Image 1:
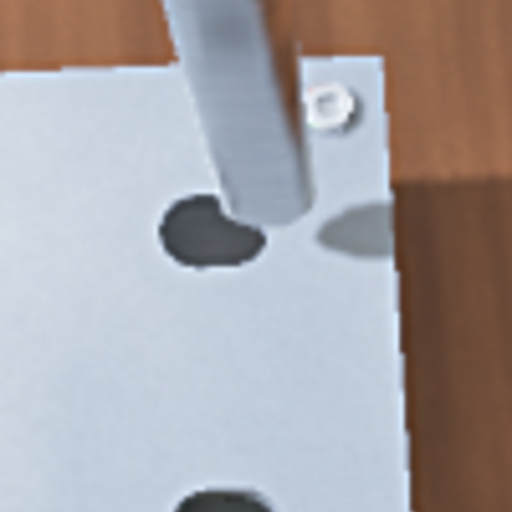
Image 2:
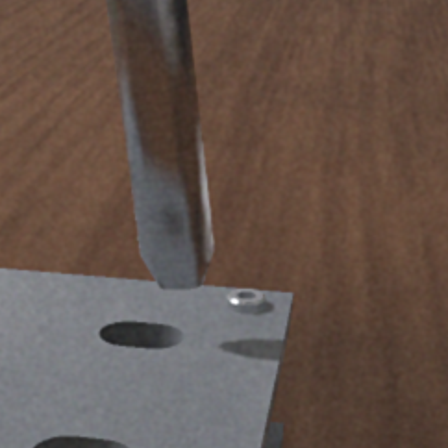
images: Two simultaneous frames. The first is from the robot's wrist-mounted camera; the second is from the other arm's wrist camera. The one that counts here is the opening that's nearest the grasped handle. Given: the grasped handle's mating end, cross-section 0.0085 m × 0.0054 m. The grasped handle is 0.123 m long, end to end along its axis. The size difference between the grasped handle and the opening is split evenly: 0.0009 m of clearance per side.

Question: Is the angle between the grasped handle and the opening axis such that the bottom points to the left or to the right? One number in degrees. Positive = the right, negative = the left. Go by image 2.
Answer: 8
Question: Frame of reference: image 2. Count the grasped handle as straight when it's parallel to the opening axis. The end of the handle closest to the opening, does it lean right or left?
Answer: It leans right.
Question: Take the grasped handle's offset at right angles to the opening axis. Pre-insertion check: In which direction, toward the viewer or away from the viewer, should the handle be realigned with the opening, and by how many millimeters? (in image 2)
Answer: Away from the viewer, 2.1 mm
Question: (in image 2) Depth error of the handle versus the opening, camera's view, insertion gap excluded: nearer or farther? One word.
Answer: nearer
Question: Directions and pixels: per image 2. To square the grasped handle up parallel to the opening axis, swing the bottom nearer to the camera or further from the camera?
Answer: further
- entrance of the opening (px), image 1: (213, 230)
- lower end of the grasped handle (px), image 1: (271, 210)
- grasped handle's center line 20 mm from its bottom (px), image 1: (250, 110)
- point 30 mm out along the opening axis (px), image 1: (224, 80)
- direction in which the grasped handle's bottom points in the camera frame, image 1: [0.18, 0.17, 0.97]
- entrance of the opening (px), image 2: (141, 334)
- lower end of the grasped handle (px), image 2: (181, 284)
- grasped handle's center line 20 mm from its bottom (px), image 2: (160, 110)
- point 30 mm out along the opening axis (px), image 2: (143, 81)
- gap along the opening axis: 7.4 mm
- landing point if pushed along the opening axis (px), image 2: (179, 343)
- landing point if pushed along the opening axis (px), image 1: (266, 241)
